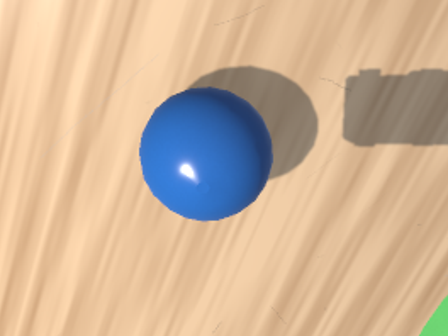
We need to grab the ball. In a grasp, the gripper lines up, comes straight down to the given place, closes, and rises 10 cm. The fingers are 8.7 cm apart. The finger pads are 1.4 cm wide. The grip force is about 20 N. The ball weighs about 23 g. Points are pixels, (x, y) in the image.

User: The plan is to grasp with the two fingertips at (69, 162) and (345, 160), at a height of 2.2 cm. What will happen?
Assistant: It's held firmly, and lifts cleanly.
